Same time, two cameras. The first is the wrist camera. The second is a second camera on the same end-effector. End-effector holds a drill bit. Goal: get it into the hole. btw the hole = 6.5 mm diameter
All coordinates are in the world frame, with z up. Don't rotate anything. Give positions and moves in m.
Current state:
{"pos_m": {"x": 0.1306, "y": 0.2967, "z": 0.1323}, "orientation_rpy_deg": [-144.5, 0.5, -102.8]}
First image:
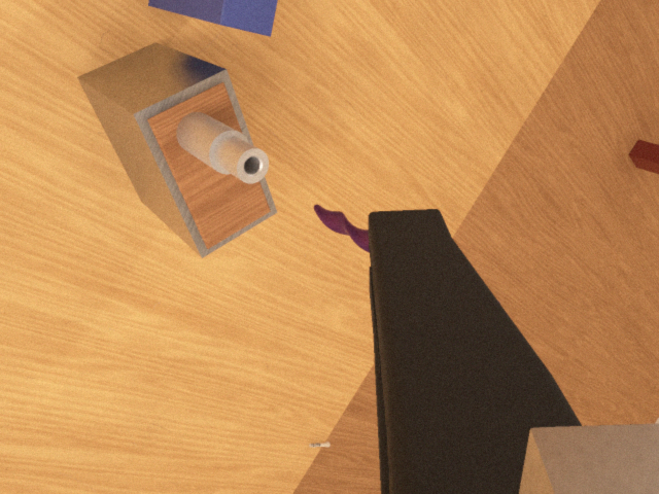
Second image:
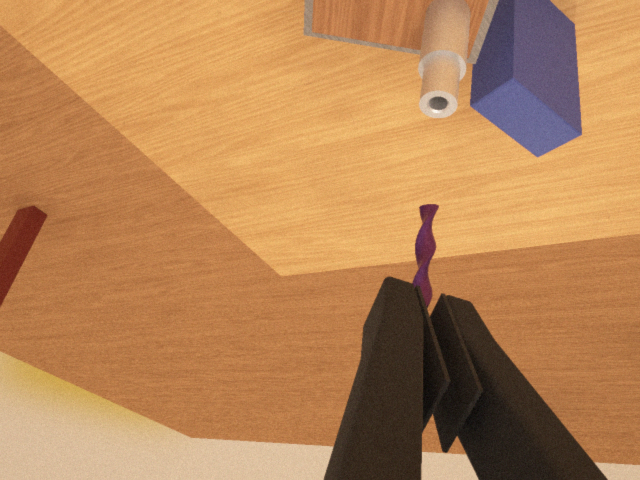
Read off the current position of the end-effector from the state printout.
{"x": 0.1306, "y": 0.2967, "z": 0.1323}
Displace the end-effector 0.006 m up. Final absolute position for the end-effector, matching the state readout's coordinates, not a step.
{"x": 0.1306, "y": 0.2967, "z": 0.1383}
